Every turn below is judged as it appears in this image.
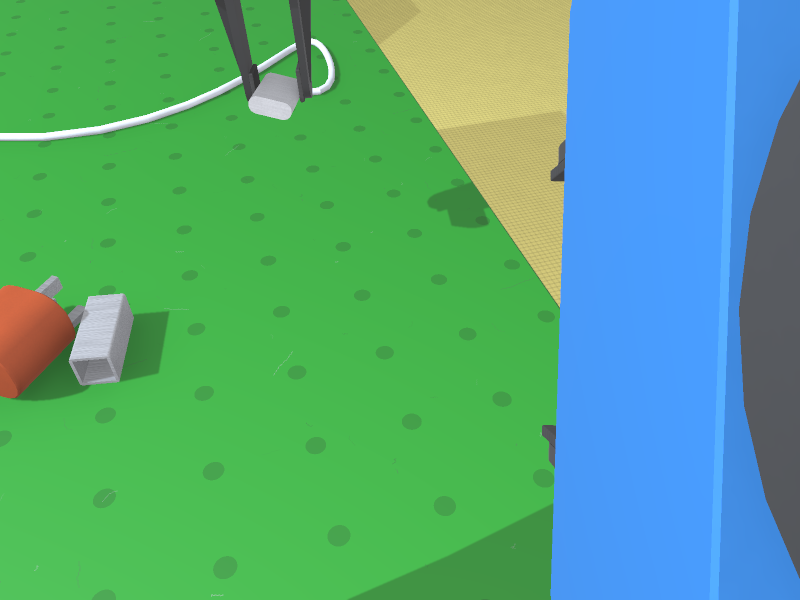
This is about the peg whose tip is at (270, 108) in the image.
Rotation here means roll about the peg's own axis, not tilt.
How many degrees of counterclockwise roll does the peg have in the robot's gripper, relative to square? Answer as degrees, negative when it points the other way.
-17.4

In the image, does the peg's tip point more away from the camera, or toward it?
toward
